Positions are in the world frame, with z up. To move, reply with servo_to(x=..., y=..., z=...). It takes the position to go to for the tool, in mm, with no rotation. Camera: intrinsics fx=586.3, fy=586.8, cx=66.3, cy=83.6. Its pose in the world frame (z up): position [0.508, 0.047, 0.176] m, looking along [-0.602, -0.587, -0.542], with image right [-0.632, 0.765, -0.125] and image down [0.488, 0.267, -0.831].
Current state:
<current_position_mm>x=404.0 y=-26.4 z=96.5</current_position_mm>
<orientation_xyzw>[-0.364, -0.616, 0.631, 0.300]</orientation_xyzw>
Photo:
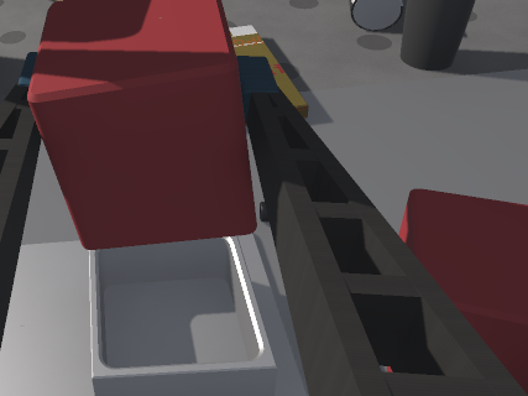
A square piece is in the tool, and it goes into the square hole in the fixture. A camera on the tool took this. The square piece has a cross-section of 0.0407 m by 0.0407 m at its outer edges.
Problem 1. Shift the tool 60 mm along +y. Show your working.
Now at x=404.0 y=-26.4 z=96.5
Move by x=0.0 y=60.0 z=0.0
x: 404.0 + 0.0 = 404.0
y: -26.4 + 60.0 = 33.6
z: 96.5 + 0.0 = 96.5
Final answer: servo_to(x=404.0, y=33.6, z=96.5)

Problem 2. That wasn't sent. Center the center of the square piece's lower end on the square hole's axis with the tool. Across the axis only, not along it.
servo_to(x=404.5, y=-25.4, z=96.5)
